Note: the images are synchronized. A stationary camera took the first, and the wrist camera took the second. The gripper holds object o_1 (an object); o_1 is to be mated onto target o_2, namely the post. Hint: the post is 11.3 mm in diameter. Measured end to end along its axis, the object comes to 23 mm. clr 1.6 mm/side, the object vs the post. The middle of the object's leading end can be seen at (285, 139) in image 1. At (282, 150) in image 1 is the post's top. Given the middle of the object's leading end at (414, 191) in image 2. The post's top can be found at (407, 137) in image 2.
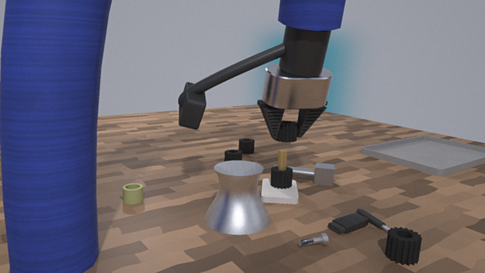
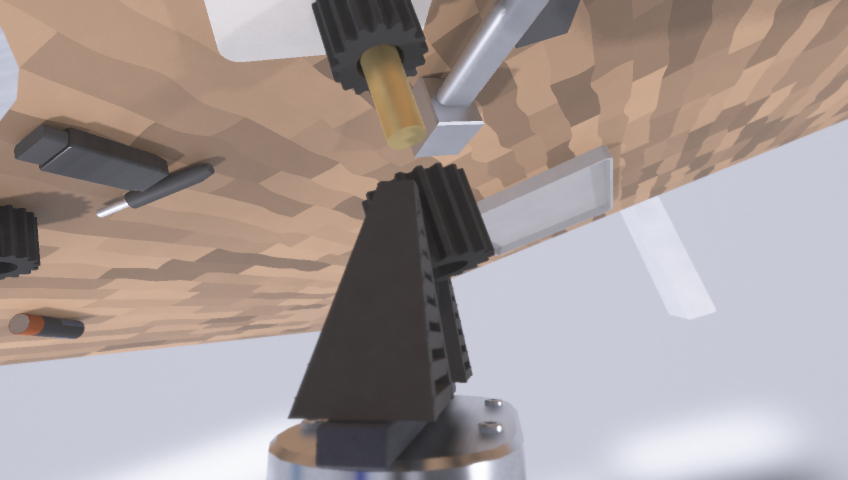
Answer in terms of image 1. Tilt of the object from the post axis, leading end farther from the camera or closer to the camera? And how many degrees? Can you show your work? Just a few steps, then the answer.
If it were straight, the object would be seen about 77° from end-on
It's seen about 76° from end-on
Its tail end leans 77 - 76 = 1° closer to the camera, so its leading end points farther from the camera
So: 1 deg farther
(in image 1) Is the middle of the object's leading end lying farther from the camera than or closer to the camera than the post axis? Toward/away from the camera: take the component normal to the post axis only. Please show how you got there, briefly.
Image 1: leading end at (285, 139), post at (282, 150)
Image 2: leading end at (414, 191), post at (407, 137)
Let g be the gap along the axis, d the offset away from image 1's camera, and s the offset to the right in image 1
s ≈ 2.7 mm
In image 1 it looks 13.8 mm out along the axis: 0.97 g + 0.26 d = 13.8
In image 2 it looks -3.0 mm across the axis (right is positive): 0.92 d - 0.4 s = -3.0
Solving: g = 14.8 mm, d = -2.1 mm
So: Closer
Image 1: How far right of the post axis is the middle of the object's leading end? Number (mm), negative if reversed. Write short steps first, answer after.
Leading end at (285, 139), post at (282, 150)
Gap along the axis ≈ 14.8 mm
Pushed straight on, it lands at (284, 150)
Its miss has a component of 2.1 px right
Scale that way ≈ 0.76 px/mm
Offset = 2.1 / 0.76 = 2.8 mm
So: 2.8
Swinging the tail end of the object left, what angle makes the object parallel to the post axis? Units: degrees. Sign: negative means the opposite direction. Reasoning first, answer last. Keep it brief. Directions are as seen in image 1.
Leading end at (285, 139)
20 mm back along its center line: (286, 124)
If it were straight, that would be at (286, 124)
The difference has a component of 0.1 px left
At about 0.77 px/mm, that's 0.1 / 0.77 = 0.1 mm
Its tail end leans asin(0.1 / 20) = 0° that way
So: 0
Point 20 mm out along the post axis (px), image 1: (283, 135)
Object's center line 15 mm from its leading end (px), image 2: (431, 241)
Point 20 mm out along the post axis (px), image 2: (429, 202)
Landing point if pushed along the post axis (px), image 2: (398, 144)
